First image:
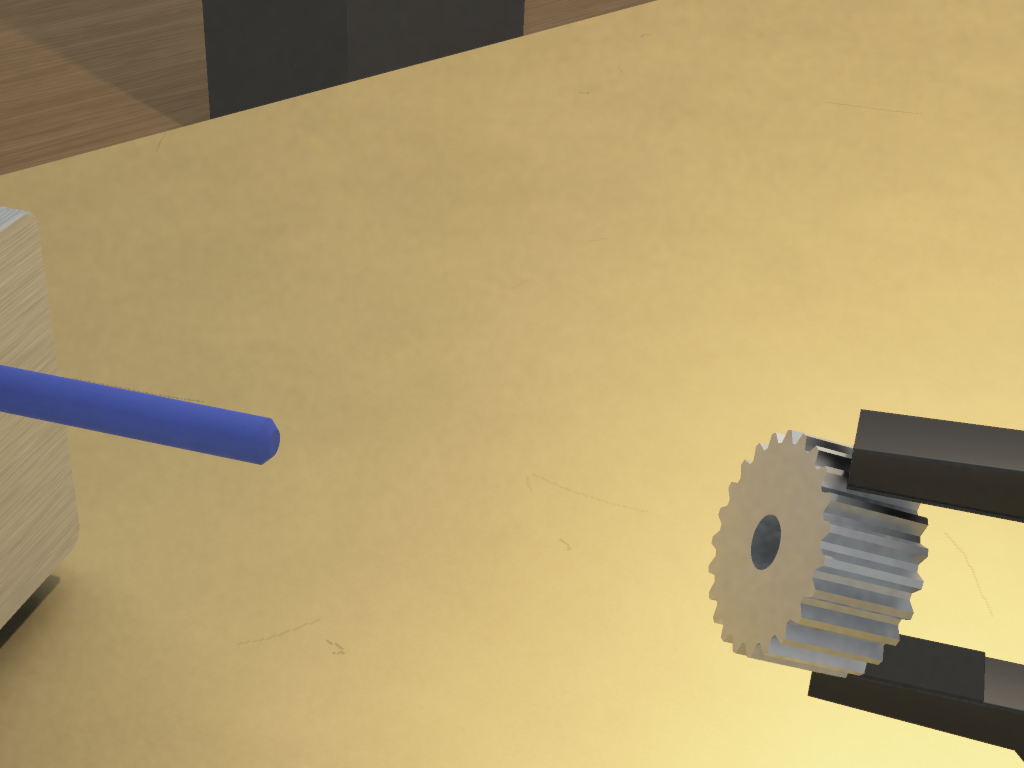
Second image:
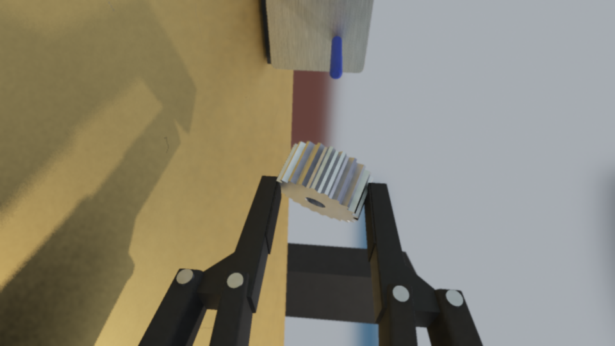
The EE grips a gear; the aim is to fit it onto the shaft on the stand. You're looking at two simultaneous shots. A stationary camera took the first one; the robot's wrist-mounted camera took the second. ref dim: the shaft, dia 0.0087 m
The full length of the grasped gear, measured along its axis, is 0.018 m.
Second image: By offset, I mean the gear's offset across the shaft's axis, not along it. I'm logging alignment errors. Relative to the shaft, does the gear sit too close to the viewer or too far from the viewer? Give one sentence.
It sits too far from the viewer.
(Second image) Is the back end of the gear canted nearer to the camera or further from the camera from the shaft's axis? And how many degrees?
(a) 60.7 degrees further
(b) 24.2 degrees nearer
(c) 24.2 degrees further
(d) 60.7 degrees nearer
c
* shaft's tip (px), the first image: (274,443)
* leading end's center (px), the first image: (765,542)
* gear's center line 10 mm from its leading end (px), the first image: (816,554)
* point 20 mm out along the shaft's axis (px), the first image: (378,464)
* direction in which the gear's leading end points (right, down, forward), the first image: [-0.92, -0.24, -0.31]
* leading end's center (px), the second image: (331,165)
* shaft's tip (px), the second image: (335,74)
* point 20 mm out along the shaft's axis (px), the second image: (335,89)
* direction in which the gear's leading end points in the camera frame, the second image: [0.40, -0.85, 0.33]
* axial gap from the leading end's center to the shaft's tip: 88.7 mm
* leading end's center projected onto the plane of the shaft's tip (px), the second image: (334,75)
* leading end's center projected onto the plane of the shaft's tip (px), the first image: (276,443)
